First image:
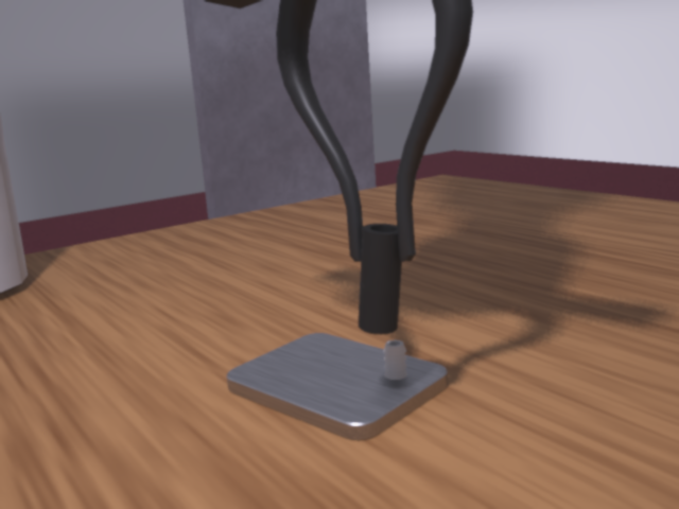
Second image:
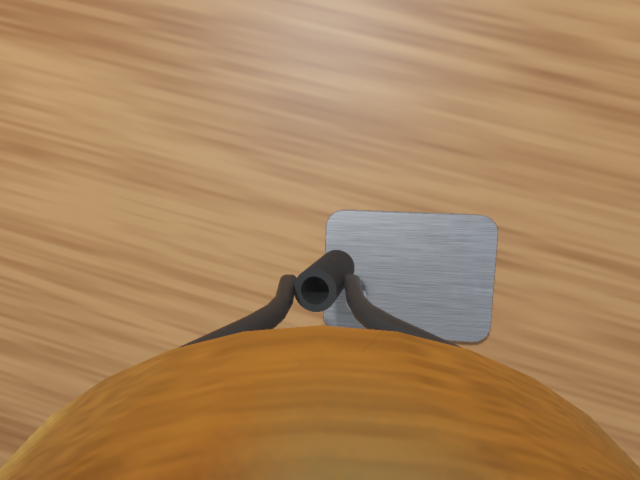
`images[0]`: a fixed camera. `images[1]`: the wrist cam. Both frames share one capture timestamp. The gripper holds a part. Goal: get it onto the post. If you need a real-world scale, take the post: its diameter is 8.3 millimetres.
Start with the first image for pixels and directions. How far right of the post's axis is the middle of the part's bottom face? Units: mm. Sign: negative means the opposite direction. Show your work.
Leading end at (377, 327), post at (394, 343)
Gap along the axis ≈ 13.6 mm
Pushed straight on, it lands at (379, 364)
Its miss has a component of 15.7 px left
Scale that way ≈ 2.84 px/mm
Offset = 15.7 / 2.84 = 5.5 mm
Final answer: -5.5
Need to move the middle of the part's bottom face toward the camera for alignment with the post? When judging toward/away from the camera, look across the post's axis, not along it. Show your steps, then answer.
The first image: leading end at (377, 327), post at (394, 343)
The second image: leading end at (337, 267), post at (355, 304)
Let g be the gap along the axis, d the offset away from the first image's camera, and s the offset to the right in the first image
s ≈ -5.5 mm
In the first image it looks 5.7 mm out along the axis: 0.92 g + 0.38 d = 5.7
In the second image it looks -9.4 mm across the axis (right is positive): 0.74 d - 0.68 s = -9.4
Solving: g = 13.5 mm, d = -17.8 mm
Final answer: no
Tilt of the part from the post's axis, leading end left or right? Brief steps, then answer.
Leading end at (377, 327)
30 mm back along its center line: (382, 241)
If it were straight, that would be at (373, 240)
The difference has a component of 9.6 px right
At about 3.09 px/mm, that's 9.6 / 3.09 = 3.1 mm
Its tail end leans asin(3.1 / 30) = 6° that way, so its leading end points left
Final answer: left
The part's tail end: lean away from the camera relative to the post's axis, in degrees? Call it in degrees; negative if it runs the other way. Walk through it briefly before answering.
If it were straight, the part would be seen about 69° from end-on
It's seen about 67° from end-on
Its tail end leans 69 - 67 = 2° toward the camera, so its leading end points away from the camera
Final answer: -2
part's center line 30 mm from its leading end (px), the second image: (318, 287)
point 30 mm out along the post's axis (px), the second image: (351, 326)
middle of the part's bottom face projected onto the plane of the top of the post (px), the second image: (340, 261)
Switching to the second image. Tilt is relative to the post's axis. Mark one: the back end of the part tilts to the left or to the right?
left
